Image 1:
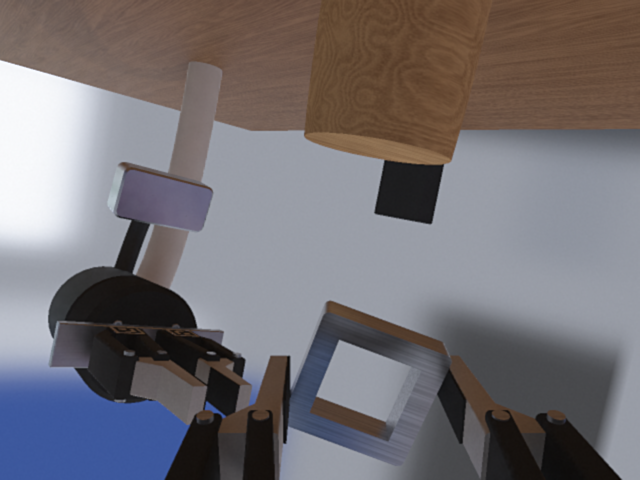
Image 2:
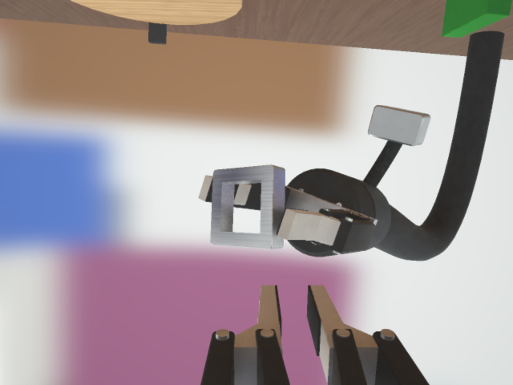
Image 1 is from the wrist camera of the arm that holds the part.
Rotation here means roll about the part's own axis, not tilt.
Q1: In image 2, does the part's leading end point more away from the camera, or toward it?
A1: Toward

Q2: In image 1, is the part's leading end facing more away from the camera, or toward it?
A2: Away

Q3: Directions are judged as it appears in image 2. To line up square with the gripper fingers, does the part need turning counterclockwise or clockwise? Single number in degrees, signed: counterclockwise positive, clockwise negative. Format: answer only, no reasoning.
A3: -20
